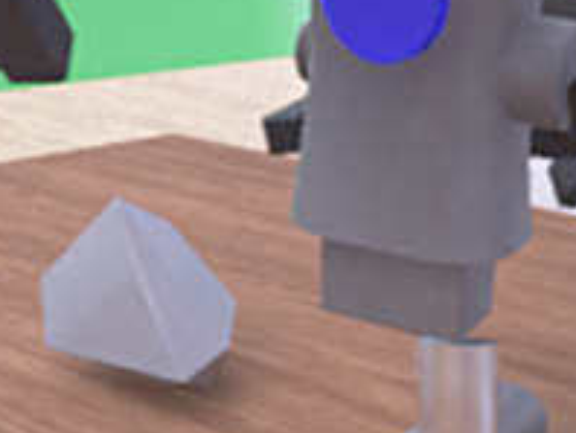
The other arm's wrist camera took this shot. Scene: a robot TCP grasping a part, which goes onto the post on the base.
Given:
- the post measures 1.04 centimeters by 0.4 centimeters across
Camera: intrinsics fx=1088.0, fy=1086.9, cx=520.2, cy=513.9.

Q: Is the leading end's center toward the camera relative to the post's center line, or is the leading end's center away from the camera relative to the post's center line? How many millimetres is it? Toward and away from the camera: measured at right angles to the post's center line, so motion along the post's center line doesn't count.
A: Away, 1 mm
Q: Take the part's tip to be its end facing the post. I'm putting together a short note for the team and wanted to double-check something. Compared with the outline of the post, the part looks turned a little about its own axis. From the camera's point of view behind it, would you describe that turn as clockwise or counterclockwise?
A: Clockwise
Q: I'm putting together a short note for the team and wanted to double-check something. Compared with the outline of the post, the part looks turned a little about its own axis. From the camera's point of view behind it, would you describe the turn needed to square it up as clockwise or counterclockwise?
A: Counterclockwise
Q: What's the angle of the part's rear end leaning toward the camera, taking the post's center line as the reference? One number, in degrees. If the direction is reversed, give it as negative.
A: +8
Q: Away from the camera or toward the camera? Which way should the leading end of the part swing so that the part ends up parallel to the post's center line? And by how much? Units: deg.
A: Toward, 8 degrees
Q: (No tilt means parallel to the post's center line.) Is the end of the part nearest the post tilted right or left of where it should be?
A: left
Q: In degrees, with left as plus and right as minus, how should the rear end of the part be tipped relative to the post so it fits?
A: +4°
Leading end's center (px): (407, 311)
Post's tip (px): (458, 340)
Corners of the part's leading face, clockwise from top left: (317, 310), (361, 281), (492, 312), (458, 345)
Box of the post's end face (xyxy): [417, 336, 498, 345]
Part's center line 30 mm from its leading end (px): (422, 54)
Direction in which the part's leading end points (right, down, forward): [-0.11, 0.84, 0.53]
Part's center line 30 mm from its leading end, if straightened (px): (402, 49)
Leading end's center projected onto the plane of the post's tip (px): (407, 339)
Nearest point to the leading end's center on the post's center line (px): (458, 313)
